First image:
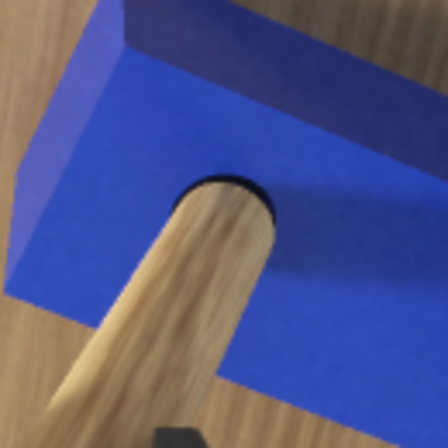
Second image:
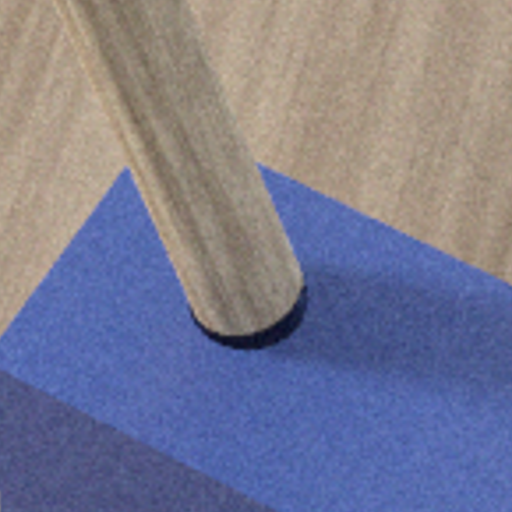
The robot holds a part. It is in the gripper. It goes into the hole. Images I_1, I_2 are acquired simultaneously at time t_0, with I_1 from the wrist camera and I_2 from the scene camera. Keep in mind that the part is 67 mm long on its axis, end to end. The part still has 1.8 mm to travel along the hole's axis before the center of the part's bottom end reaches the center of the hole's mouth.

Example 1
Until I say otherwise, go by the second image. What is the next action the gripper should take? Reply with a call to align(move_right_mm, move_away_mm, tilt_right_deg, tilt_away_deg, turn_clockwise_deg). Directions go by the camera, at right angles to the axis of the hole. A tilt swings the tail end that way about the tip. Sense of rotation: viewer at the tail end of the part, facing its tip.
align(0.1, 0.1, 16, -8, 0)
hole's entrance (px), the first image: (222, 221)
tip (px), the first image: (223, 230)
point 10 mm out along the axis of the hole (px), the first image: (230, 268)
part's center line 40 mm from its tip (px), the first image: (124, 410)
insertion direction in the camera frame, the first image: [0.03, -0.46, 0.89]
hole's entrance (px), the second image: (248, 298)
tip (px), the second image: (247, 289)
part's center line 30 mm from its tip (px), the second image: (155, 79)
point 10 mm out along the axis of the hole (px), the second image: (247, 241)
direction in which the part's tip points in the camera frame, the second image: [0.24, 0.72, 0.65]
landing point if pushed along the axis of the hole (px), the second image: (247, 299)
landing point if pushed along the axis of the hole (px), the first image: (221, 222)
